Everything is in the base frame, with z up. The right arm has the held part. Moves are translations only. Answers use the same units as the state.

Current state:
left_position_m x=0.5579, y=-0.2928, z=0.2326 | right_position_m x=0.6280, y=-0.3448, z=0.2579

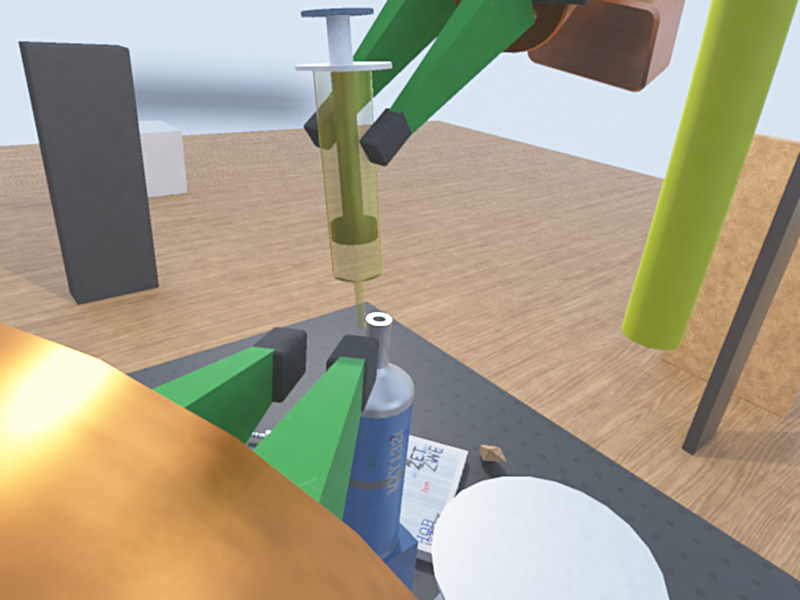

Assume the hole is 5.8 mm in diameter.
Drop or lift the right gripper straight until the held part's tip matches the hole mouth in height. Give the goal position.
x=0.6280, y=-0.3448, z=0.2576
